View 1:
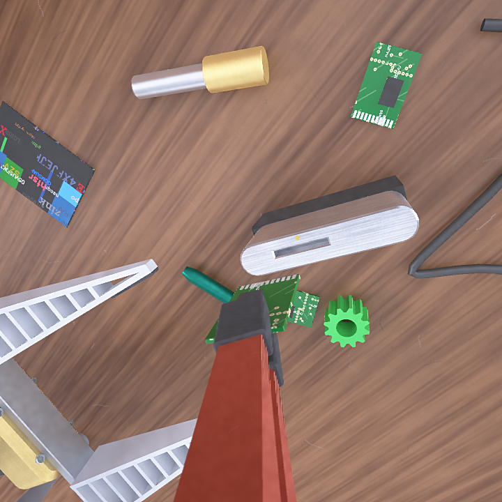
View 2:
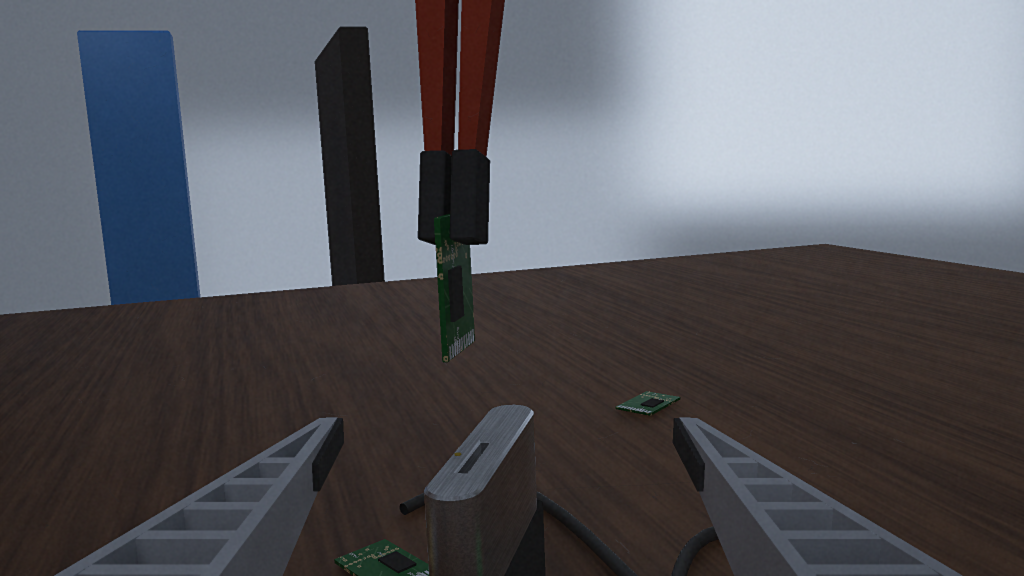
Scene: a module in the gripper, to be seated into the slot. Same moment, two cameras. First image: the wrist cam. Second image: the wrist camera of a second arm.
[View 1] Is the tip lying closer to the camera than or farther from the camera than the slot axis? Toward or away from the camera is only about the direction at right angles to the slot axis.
Farther

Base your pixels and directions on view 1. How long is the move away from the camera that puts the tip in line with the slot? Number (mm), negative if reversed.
-5.3
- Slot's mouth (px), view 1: (300, 248)
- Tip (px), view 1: (268, 282)
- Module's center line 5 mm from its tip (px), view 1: (266, 287)
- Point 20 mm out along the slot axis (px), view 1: (295, 264)
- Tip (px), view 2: (459, 351)
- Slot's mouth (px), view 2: (473, 455)
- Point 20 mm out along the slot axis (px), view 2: (470, 389)
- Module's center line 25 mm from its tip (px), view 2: (454, 261)
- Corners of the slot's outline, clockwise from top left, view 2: (480, 440), (489, 441), (466, 472), (456, 471)
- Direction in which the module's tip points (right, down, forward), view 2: [0.04, 0.98, 0.17]
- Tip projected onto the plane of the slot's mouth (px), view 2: (465, 466)
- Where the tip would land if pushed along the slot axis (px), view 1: (282, 252)

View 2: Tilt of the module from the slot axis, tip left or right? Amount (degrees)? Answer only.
Right, 0.2°
